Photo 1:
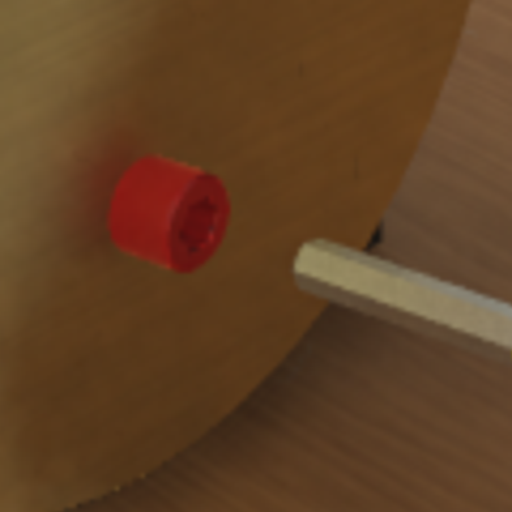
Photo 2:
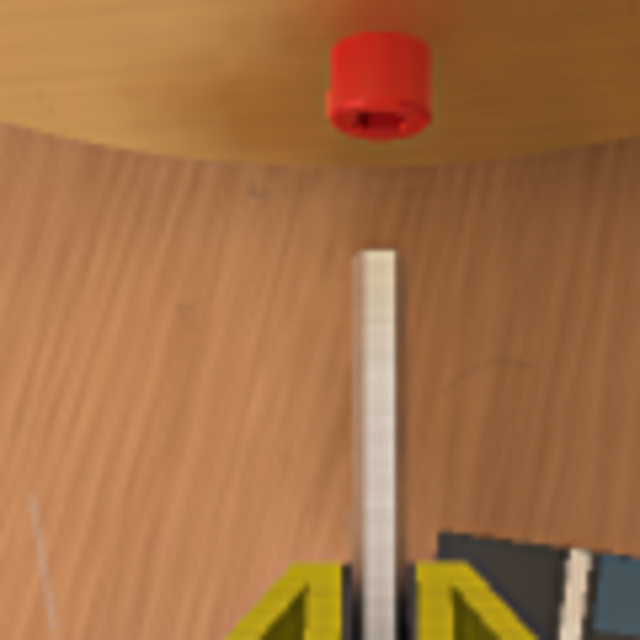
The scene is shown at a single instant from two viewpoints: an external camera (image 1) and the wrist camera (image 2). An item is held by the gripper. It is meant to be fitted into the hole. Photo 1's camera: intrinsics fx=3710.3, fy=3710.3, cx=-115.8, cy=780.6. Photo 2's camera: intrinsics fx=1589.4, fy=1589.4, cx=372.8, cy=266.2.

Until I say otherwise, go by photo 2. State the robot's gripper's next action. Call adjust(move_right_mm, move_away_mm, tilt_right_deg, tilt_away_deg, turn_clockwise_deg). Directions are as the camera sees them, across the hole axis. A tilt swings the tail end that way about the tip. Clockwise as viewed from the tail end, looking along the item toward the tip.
adjust(0.1, 0.1, 0, 0, -9)
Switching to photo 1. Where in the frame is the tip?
(307, 262)
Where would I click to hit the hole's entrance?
(199, 224)
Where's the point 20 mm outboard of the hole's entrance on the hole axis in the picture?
(374, 287)
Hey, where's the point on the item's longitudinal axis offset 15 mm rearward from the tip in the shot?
(443, 311)
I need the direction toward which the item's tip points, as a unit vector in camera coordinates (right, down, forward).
[-0.71, -0.36, 0.60]
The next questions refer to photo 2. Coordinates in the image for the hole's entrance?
(380, 122)
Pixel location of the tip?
(379, 254)
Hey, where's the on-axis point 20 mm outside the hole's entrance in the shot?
(380, 336)
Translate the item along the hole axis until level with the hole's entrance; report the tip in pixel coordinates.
(379, 122)
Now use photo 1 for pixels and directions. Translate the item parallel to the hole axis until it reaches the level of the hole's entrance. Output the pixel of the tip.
(198, 224)
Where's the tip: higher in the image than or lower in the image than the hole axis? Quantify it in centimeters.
0.0 cm
